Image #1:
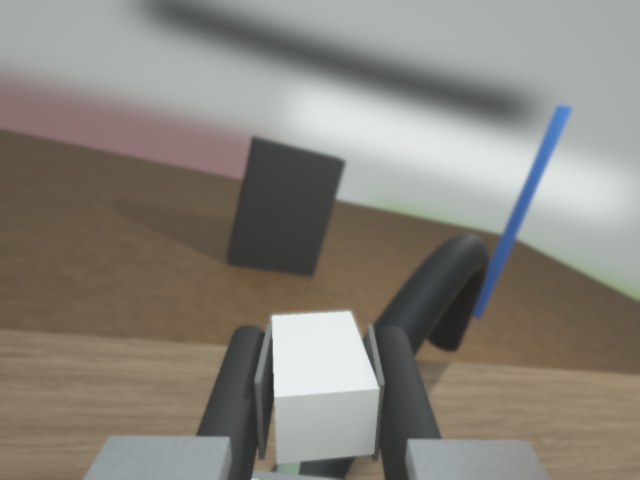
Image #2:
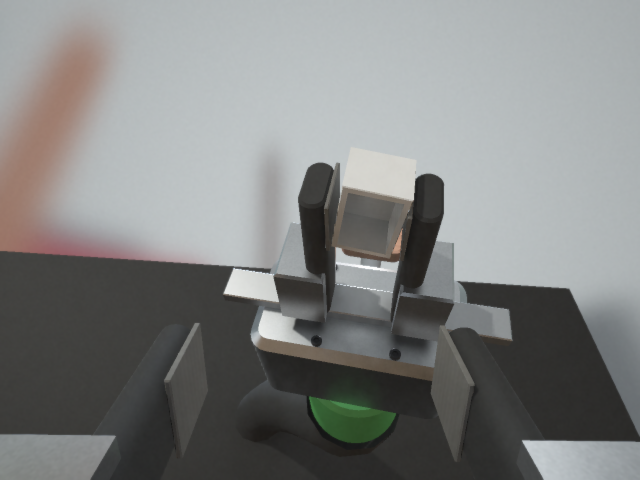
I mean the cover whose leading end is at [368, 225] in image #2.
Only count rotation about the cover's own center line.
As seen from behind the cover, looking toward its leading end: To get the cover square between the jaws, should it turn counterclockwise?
No
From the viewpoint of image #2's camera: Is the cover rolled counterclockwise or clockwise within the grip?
Clockwise
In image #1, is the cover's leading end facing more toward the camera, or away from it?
Away
